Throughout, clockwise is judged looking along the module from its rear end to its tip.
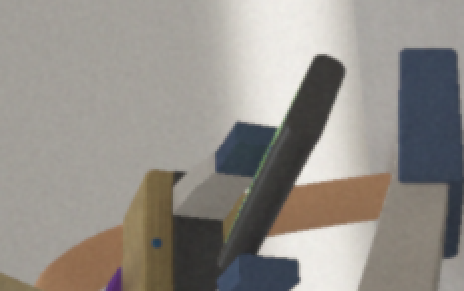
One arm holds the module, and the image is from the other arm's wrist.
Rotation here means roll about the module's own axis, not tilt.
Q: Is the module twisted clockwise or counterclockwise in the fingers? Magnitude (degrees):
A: Counterclockwise, 25 degrees
